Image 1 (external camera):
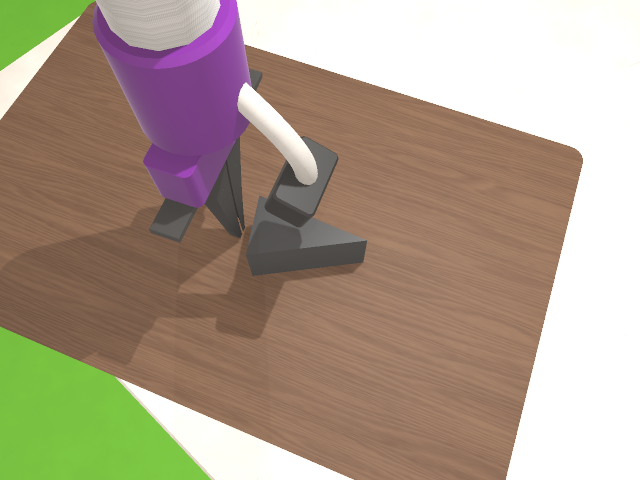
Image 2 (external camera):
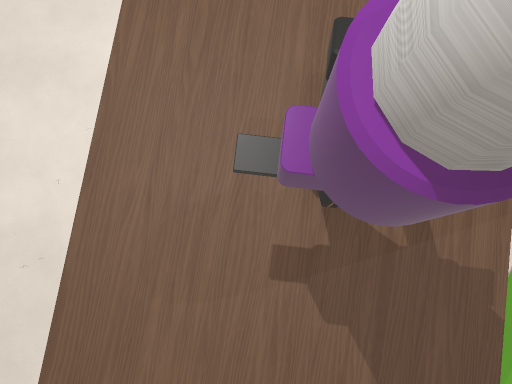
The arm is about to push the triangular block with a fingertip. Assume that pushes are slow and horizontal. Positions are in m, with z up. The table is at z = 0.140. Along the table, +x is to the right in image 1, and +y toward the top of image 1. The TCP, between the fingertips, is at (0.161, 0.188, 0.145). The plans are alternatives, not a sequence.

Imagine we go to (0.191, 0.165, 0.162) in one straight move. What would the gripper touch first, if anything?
The triangular block

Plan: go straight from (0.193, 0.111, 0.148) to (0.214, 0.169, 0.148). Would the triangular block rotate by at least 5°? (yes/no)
yes

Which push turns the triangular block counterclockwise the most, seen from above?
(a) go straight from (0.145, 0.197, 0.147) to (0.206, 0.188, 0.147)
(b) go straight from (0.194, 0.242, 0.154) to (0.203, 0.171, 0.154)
(b)
